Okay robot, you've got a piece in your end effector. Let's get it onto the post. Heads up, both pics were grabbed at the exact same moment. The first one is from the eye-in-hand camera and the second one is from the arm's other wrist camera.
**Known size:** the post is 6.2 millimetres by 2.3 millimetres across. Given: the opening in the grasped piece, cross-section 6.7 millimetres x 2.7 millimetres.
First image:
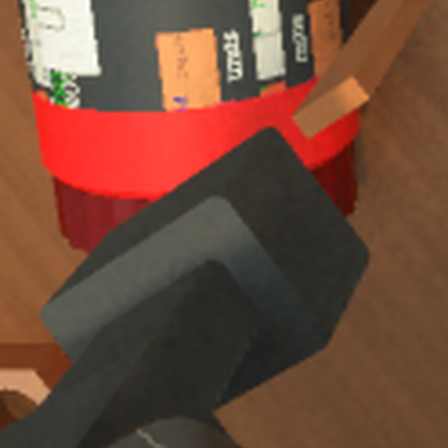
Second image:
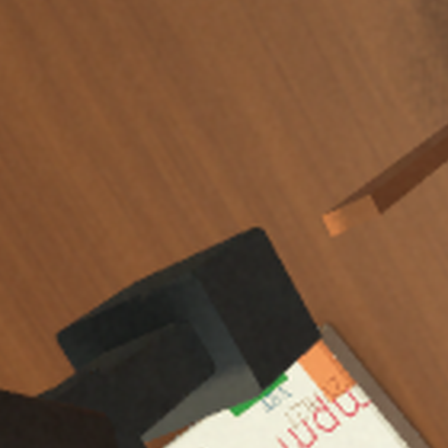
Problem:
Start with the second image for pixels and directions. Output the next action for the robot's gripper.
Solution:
It's lined up and straight, so guide it straight on.
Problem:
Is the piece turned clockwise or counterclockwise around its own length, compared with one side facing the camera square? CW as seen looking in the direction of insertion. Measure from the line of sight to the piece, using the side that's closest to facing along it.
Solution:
Clockwise
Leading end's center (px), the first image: [235, 245]
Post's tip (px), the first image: [329, 107]
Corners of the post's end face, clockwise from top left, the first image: [291, 116], [352, 76], [369, 98], [307, 138]
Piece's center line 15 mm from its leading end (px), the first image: [167, 345]
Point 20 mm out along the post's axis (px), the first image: [268, 197]
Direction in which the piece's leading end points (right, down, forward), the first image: [0.37, -0.35, 0.86]
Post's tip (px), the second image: [350, 215]
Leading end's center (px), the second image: [227, 310]
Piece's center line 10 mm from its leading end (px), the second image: [172, 352]
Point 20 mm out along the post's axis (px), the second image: [269, 278]
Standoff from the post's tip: 28.8 mm
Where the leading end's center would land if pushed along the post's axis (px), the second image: [350, 215]
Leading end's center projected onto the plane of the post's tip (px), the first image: [329, 107]
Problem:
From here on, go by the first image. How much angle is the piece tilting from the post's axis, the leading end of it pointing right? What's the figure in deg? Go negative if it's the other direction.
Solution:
0
